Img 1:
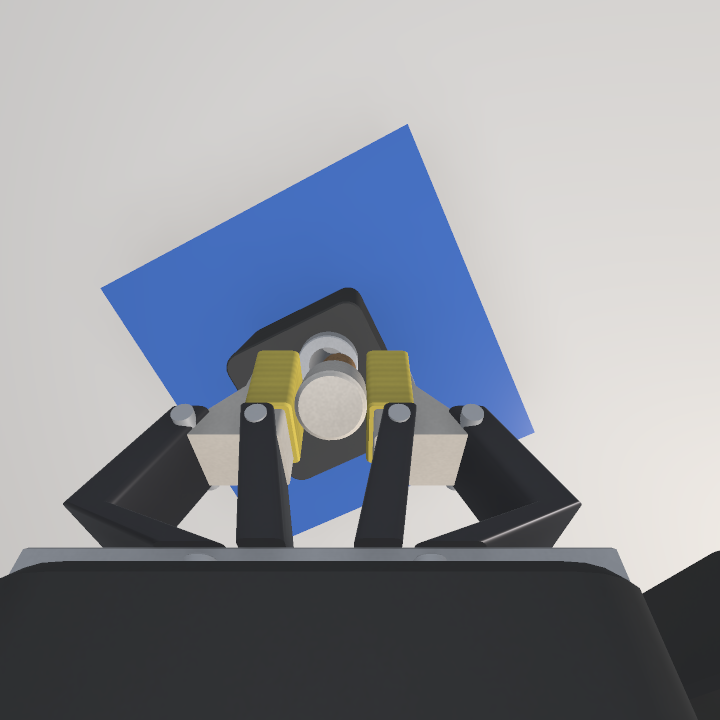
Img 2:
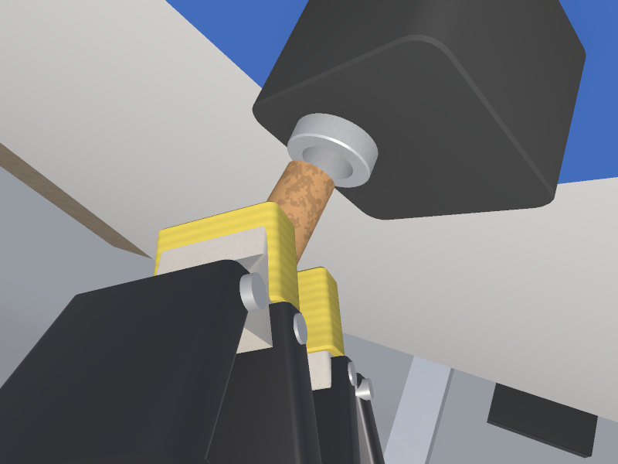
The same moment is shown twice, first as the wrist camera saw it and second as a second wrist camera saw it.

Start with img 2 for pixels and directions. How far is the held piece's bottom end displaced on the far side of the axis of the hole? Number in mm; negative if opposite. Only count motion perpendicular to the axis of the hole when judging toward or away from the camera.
-3.1

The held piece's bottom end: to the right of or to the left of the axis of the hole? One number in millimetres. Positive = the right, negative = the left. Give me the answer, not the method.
-2.1

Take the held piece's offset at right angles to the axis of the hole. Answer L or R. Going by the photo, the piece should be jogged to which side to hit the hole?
R

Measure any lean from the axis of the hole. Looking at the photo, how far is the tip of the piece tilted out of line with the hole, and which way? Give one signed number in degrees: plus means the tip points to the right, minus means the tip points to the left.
4.0°

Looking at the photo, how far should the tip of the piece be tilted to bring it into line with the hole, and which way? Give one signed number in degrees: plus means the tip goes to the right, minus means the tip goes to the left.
-4.0°

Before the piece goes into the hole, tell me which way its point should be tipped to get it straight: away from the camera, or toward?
Away
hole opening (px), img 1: (327, 365)
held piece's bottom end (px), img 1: (338, 370)
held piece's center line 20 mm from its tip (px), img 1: (334, 387)
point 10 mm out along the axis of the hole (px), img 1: (325, 375)
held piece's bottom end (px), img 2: (311, 176)
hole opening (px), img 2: (327, 163)
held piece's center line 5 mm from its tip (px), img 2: (300, 195)
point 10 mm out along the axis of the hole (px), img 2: (310, 201)
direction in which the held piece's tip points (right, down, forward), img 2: [0.44, -0.85, 0.30]
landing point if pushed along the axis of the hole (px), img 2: (321, 153)
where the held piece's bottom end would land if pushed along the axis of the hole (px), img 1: (339, 364)

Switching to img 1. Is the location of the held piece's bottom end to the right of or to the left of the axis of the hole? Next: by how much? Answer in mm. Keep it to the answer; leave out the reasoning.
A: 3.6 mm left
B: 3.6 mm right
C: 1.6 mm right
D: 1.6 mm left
B

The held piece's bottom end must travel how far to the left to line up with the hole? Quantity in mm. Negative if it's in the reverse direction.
3.6
